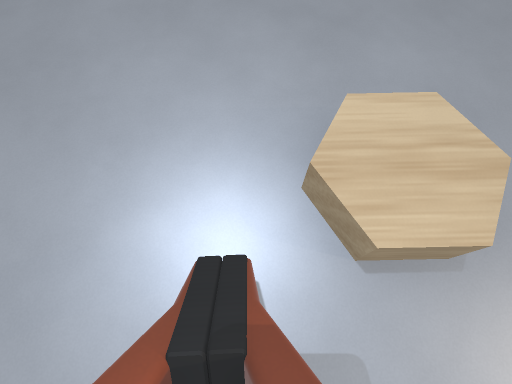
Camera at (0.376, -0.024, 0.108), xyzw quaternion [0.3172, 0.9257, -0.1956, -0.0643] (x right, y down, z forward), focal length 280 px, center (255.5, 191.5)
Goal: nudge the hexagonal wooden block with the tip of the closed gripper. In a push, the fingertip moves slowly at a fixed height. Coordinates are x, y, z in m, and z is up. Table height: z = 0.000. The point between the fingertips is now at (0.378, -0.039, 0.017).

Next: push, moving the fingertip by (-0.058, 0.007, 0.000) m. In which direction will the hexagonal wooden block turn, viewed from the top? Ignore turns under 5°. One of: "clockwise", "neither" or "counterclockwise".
neither

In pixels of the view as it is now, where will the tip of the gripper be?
(368, 188)

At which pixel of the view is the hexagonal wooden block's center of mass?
(396, 174)

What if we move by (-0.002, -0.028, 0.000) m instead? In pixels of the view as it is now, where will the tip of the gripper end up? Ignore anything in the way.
(183, 208)

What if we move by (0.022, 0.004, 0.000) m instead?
(169, 336)

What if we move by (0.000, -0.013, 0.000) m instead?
(201, 245)

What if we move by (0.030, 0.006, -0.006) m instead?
(155, 361)
